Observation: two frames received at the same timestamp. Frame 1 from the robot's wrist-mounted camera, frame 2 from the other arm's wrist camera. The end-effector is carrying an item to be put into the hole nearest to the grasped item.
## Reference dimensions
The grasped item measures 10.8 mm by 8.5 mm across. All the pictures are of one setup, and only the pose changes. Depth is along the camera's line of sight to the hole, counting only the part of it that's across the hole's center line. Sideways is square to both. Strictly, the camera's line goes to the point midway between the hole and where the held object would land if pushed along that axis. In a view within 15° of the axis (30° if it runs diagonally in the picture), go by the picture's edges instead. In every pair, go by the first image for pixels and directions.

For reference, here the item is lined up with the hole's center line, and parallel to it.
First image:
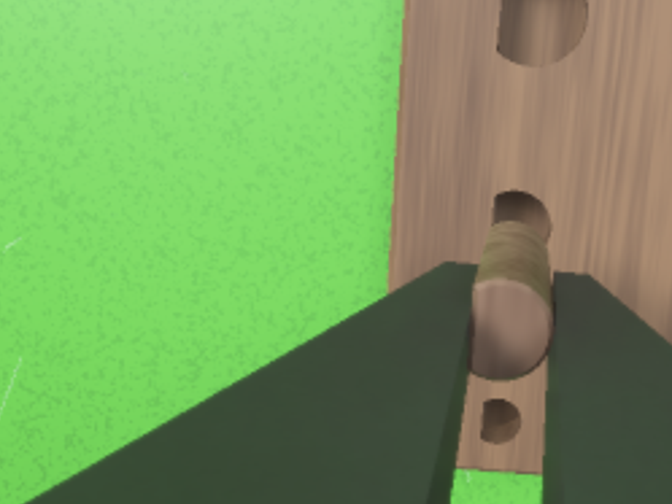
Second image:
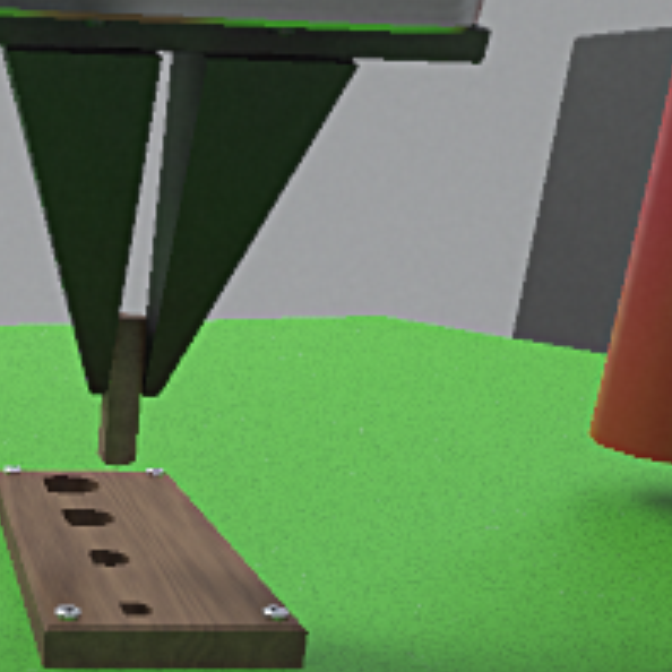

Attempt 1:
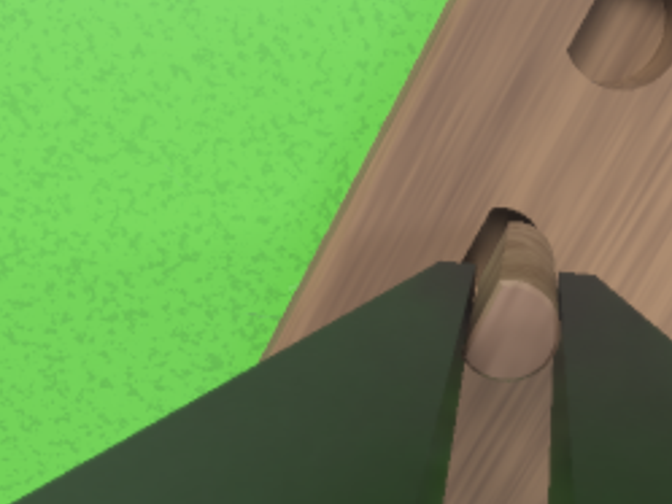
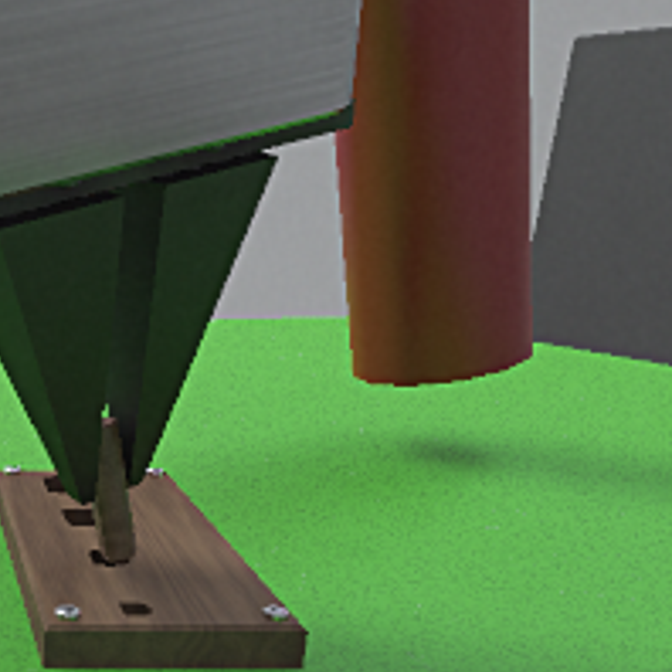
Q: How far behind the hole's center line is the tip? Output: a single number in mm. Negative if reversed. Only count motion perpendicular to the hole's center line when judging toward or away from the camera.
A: 2.1

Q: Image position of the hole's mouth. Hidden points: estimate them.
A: (498, 250)

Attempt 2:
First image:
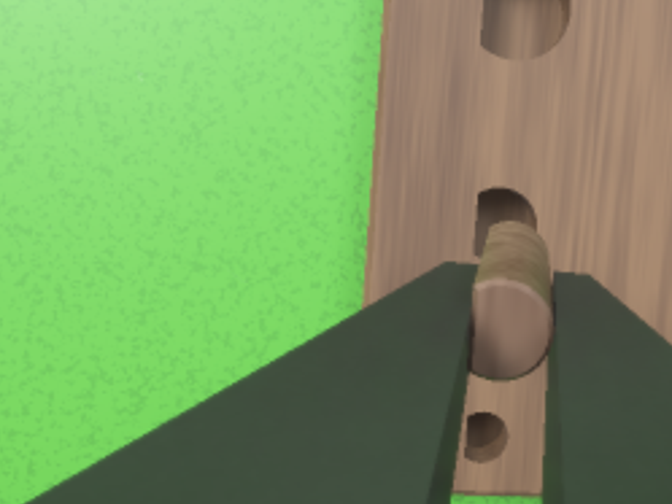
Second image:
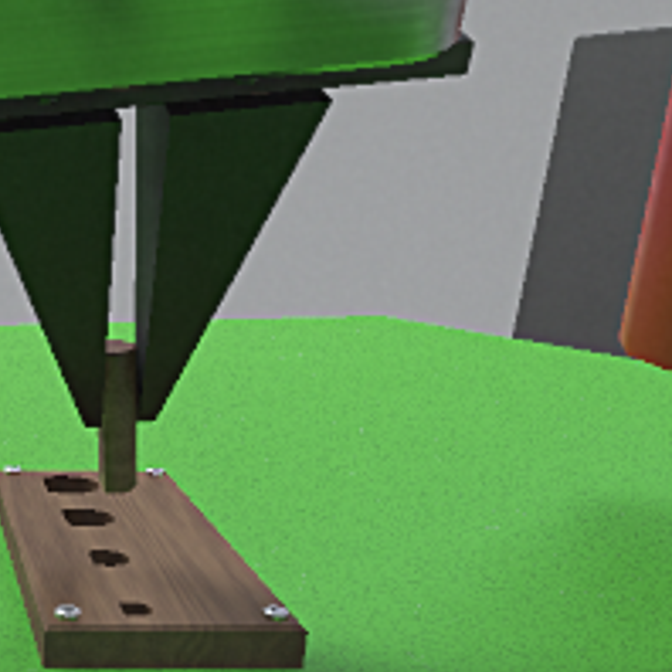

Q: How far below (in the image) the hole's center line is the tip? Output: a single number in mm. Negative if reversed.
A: 3.7

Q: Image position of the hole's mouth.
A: (499, 225)

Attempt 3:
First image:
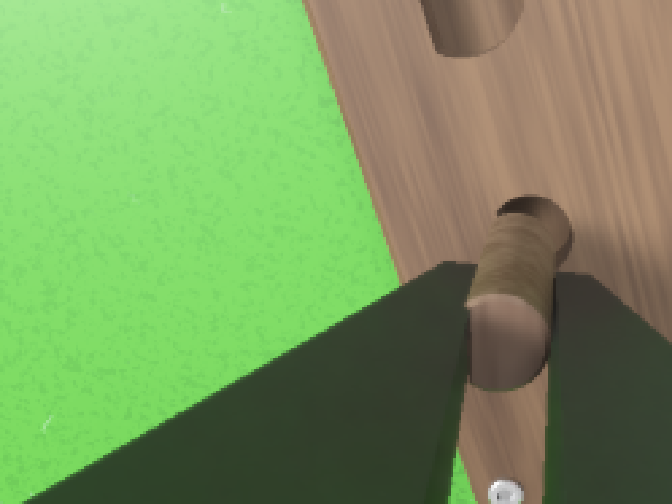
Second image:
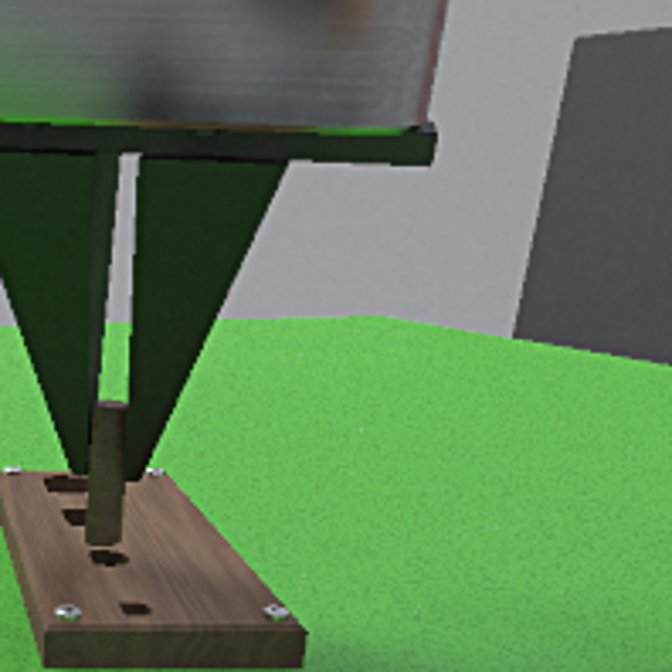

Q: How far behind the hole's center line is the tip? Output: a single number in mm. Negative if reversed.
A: 0.8

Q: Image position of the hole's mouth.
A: (530, 236)

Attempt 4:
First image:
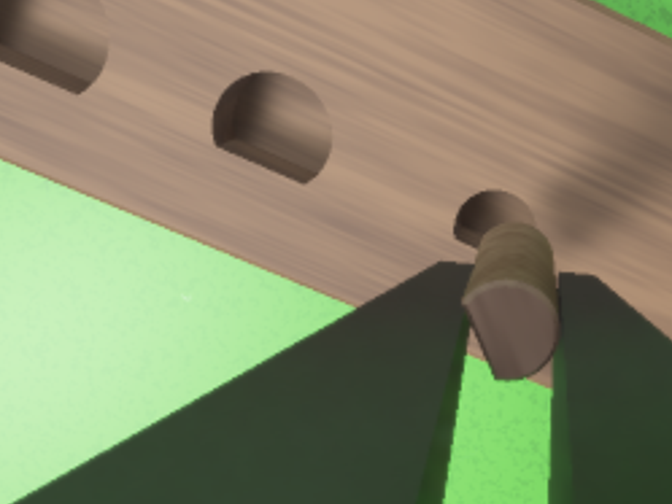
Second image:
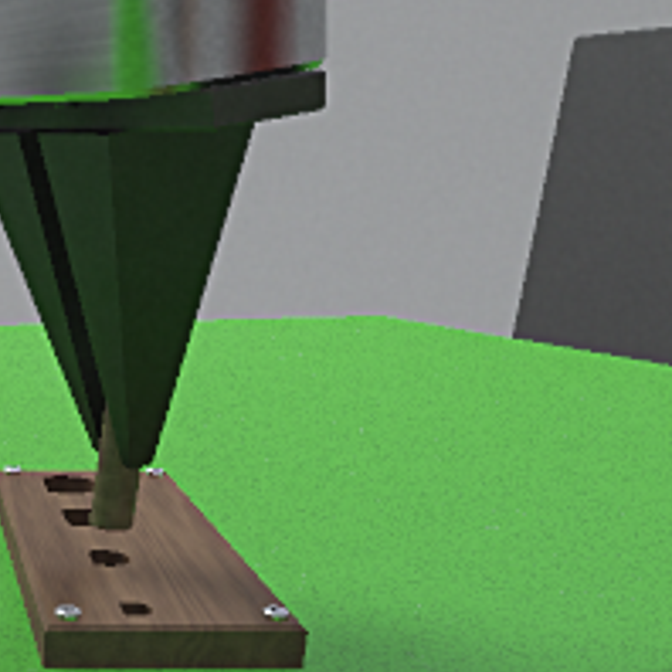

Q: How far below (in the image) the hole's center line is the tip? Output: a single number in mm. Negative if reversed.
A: 1.8

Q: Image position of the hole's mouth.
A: (495, 230)
